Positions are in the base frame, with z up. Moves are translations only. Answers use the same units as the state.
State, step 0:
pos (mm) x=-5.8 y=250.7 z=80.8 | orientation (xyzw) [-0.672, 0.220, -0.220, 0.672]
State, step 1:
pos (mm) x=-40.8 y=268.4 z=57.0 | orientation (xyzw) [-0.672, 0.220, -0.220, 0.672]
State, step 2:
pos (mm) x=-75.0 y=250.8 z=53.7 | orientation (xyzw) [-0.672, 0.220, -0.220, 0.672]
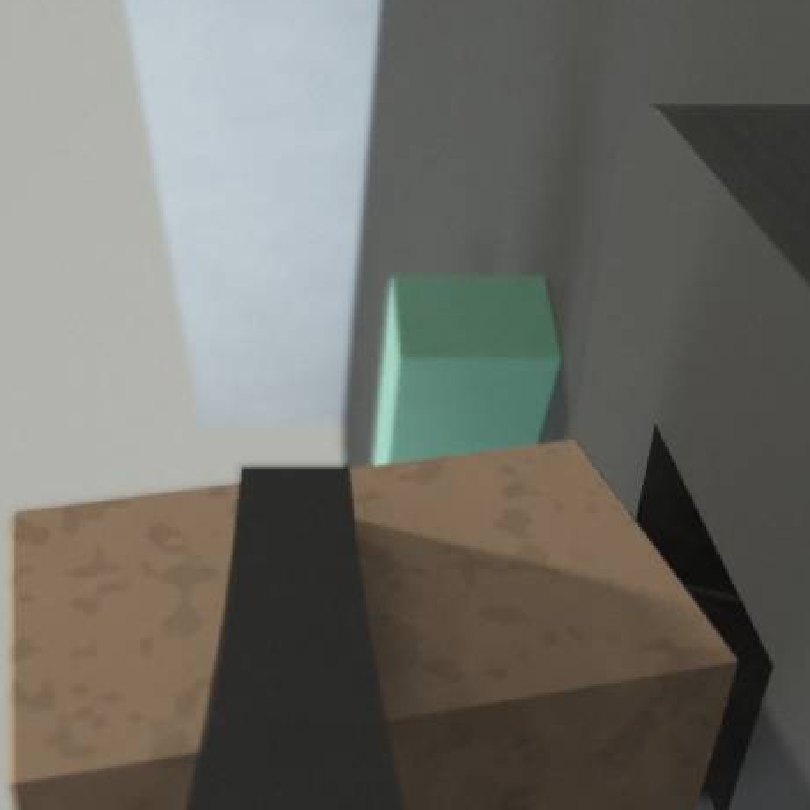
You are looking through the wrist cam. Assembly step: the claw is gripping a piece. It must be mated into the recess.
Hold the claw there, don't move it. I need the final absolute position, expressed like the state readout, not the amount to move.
x=-75.0 y=250.8 z=53.7
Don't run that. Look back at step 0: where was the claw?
x=-5.8 y=250.7 z=80.8
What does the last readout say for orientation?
[-0.672, 0.220, -0.220, 0.672]
